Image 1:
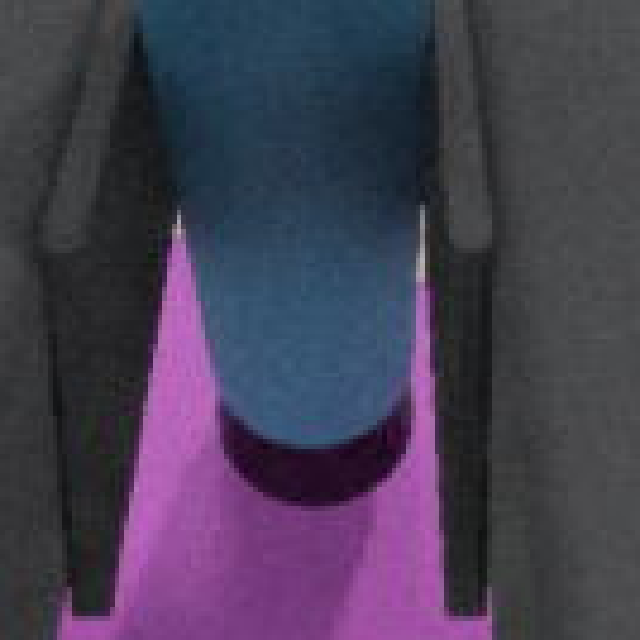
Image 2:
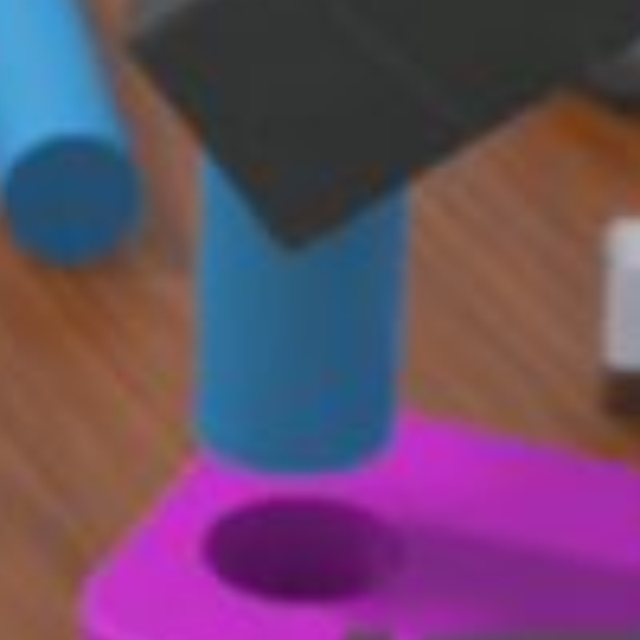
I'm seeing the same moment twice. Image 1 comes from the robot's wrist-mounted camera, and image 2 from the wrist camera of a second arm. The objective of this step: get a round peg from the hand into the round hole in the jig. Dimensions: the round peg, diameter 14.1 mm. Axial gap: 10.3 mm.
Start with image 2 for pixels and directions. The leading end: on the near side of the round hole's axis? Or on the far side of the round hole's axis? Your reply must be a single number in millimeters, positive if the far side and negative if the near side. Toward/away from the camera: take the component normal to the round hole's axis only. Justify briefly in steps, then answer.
Image 2: leading end at (293, 424), round hole at (301, 549)
Image 1: leading end at (311, 346), round hole at (315, 409)
Let g be the gap along the axis, d the offset away from image 2's camera, and s the offset to the right in image 2
s ≈ -1.0 mm
In image 2 it looks 8.6 mm out along the axis: 0.84 g + 0.54 d = 8.6
In image 1 it looks 0.1 mm across the axis (right is positive): 1.0 d - 0.08 s = 0.1
Solving: g = 10.2 mm, d = 0.0 mm
=> 0.0
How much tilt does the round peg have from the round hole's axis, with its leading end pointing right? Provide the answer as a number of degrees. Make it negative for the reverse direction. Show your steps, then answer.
Leading end at (293, 424)
10 mm back along its center line: (298, 298)
If it were straight, that would be at (298, 298)
The difference has a component of 0.0 px left
At about 14.71 px/mm, that's 0.0 / 14.71 = 0.0 mm
Its tail end leans asin(0.0 / 10) = 0° that way
=> 0
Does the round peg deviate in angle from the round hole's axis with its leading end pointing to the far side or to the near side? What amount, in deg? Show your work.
Leading end at (293, 424)
10 mm back along its center line: (298, 298)
If it were straight, that would be at (298, 298)
The difference has a component of 0.0 px to the far side
At about 7.22 px/mm, that's 0.0 / 7.22 = 0.0 mm
Its tail end leans asin(0.0 / 10) = 0° that way
=> 0°
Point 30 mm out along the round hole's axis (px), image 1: (301, 245)
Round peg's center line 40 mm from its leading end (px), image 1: (290, 71)
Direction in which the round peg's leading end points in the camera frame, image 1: [0.03, 0.49, 0.87]
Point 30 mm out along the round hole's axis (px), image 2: (318, 169)
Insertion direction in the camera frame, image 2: [0.00, 0.79, 0.61]
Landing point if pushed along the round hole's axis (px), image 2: (288, 548)
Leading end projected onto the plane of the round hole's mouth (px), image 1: (315, 396)
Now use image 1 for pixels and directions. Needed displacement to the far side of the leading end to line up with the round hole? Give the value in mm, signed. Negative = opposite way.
-1.0
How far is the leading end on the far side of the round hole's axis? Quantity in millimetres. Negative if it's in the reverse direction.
1.0
